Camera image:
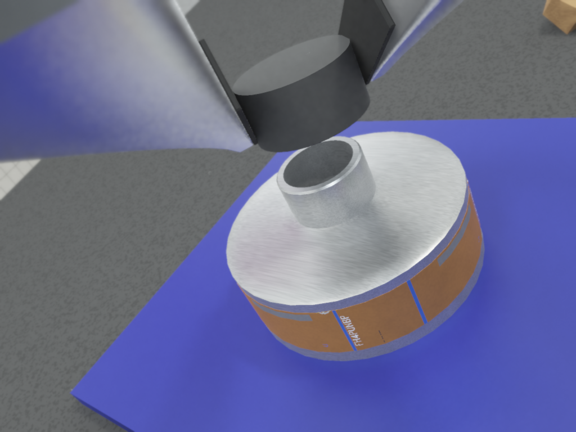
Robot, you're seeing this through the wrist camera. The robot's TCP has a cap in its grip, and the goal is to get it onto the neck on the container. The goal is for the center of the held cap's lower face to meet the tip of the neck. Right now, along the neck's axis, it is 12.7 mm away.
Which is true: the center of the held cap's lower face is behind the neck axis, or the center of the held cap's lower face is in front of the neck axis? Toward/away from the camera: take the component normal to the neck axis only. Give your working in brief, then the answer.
Lower end at (313, 120), neck at (317, 163)
Gap along the axis ≈ 12.7 mm
Pushed straight on, it lands at (330, 159)
Its miss has a component of 2.0 px toward the viewer
Scale that way ≈ 1.91 px/mm
Offset = 2.0 / 1.91 = 1.0 mm
So: in front

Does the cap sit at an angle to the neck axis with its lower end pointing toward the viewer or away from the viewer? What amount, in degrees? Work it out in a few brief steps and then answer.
If it were straight, the cap would be seen about 63° from end-on
It's seen about 69° from end-on
Its rear end leans 69 - 63 = 6° away from the viewer, so its lower end points toward the viewer
So: 6° toward
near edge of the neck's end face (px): (327, 184)
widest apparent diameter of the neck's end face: 88 px
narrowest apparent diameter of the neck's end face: 45 px
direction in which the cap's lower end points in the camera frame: [0.38, 0.79, 0.48]
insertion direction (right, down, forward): [0.40, 0.73, 0.56]
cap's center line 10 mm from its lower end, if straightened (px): (297, 86)
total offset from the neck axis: 3.8 mm
